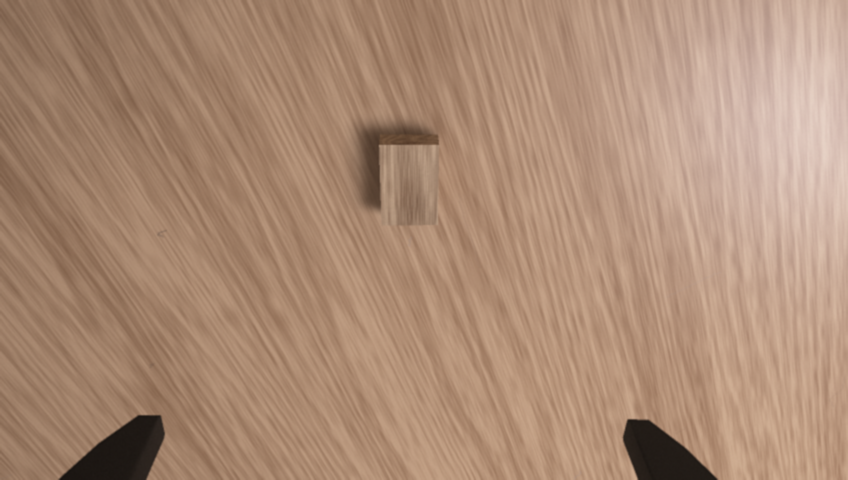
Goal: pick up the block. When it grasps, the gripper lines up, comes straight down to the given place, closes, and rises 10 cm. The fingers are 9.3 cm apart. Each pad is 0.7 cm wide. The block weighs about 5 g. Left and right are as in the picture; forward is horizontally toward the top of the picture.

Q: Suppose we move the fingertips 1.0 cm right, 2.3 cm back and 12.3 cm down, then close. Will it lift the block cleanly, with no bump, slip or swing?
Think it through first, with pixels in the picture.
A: Open fingertips: (307, 229) and (551, 233)
Their height above the table: 2.0 cm
Way in: clear.
Between the pads: nothing. They close 0.9 cm short of it.
Answer: No.

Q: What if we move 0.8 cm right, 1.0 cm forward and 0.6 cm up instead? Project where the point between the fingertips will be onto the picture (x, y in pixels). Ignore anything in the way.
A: (438, 410)
